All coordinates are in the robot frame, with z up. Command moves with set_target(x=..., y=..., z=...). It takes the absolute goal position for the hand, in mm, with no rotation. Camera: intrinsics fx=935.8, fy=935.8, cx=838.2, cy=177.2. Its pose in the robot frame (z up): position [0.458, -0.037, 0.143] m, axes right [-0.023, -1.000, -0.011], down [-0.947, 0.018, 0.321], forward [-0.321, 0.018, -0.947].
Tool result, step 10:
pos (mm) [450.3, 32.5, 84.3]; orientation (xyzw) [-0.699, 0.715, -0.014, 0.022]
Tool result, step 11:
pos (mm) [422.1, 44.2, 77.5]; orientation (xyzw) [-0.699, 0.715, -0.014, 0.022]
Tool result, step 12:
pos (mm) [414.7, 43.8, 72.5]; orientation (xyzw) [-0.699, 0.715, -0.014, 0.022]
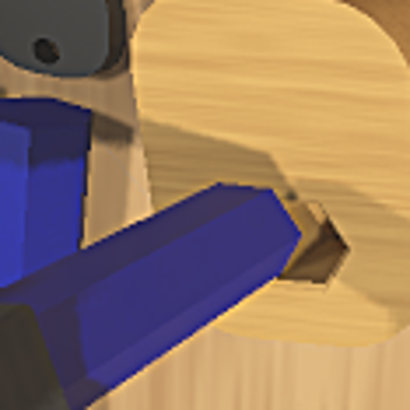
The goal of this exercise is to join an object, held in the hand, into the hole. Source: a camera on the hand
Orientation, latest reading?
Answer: [-0.699, 0.715, -0.014, 0.022]
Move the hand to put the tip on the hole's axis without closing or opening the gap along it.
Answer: set_target(x=408.7, y=44.6, z=72.5)
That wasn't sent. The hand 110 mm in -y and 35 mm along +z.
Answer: set_target(x=414.7, y=-66.2, z=107.5)
